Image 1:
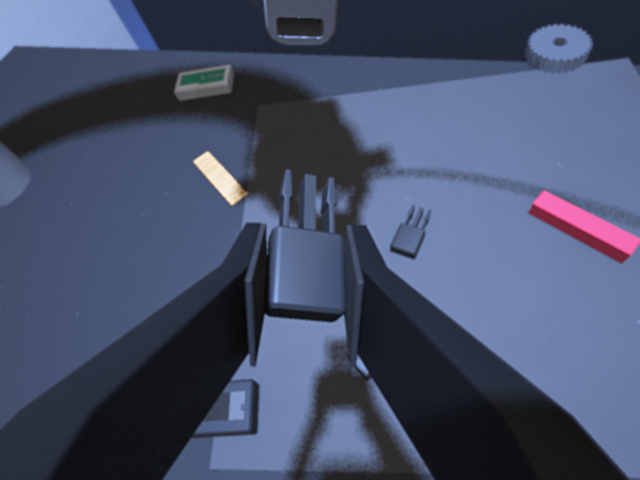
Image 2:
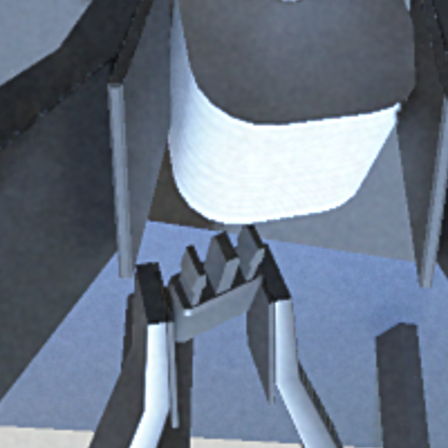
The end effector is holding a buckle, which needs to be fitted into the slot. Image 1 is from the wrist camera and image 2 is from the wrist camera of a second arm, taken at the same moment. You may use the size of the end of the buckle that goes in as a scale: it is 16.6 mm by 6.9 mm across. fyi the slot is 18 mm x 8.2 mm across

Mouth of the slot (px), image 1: (299, 27)
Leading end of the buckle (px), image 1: (307, 180)
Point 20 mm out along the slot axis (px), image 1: (298, 63)
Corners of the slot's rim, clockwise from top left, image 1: (275, 17), (323, 18), (323, 38), (277, 37)
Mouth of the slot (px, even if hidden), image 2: (254, 96)
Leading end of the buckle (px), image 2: (225, 247)
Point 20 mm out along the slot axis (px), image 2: (237, 157)
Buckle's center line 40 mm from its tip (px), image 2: (207, 305)
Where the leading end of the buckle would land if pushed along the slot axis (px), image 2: (278, 78)
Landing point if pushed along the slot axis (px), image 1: (310, 34)

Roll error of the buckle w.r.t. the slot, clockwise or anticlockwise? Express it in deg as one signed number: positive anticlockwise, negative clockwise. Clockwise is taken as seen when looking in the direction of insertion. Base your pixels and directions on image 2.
-15

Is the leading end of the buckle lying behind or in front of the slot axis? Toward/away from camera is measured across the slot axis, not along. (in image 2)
Behind

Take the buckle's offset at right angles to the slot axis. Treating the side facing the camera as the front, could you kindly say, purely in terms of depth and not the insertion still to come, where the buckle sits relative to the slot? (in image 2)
Behind it

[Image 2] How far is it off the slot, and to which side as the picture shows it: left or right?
3 mm to the right

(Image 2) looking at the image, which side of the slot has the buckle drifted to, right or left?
right

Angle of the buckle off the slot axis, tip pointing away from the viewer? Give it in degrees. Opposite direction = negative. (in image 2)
0

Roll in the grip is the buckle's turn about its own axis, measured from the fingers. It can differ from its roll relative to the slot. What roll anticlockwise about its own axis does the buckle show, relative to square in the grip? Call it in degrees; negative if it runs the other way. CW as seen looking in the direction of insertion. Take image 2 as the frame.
-15

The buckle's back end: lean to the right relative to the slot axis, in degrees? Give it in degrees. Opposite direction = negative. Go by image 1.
0
